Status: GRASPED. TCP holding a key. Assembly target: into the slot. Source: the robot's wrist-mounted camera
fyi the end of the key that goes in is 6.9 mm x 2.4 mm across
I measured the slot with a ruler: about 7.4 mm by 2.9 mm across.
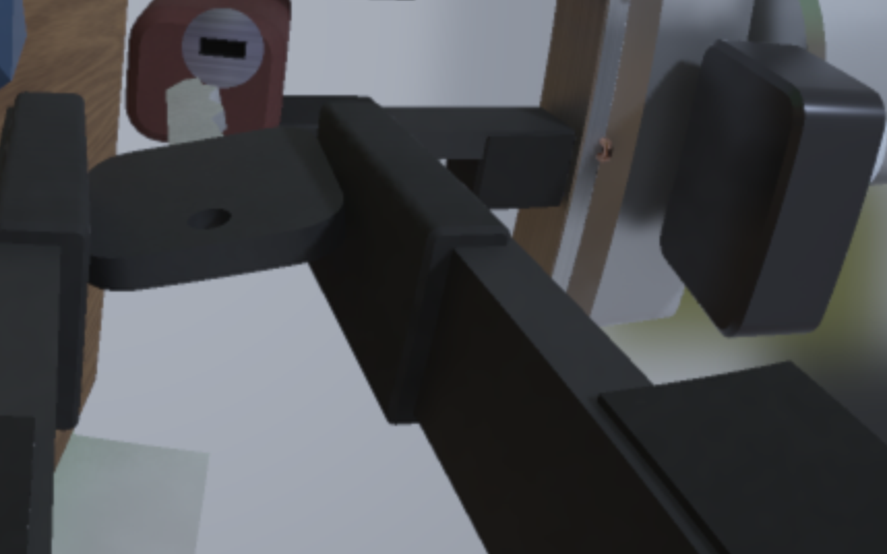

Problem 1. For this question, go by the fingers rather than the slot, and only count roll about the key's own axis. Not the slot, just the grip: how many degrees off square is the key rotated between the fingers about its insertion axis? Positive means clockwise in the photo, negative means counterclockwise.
-14°
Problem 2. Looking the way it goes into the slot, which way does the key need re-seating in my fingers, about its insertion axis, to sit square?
Clockwise
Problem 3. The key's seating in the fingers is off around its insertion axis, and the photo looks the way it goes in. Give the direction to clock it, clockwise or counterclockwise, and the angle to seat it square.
clockwise, 14°
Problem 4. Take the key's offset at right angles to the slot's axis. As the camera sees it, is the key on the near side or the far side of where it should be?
the far side
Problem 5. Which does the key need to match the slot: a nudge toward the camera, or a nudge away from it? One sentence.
It needs a nudge toward the camera.
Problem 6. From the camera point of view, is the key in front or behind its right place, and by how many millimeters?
Behind, 1.0 mm
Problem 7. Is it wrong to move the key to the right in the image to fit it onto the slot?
No
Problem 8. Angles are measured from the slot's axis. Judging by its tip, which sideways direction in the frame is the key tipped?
Left
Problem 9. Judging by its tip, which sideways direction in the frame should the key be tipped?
Right
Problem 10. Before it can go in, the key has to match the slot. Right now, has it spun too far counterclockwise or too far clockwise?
counterclockwise
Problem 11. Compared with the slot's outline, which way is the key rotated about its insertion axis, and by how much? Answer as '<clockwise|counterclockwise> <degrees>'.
counterclockwise 14
